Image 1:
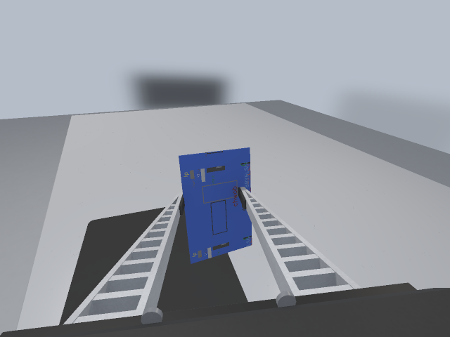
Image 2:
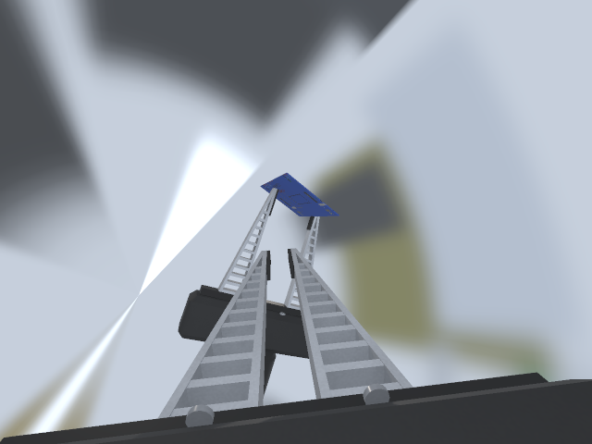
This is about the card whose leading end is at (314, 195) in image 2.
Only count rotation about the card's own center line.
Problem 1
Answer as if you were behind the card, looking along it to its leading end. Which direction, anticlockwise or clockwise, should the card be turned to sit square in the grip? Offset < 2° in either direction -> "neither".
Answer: Clockwise

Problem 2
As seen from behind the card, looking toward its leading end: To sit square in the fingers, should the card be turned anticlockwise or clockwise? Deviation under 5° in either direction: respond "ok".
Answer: Clockwise
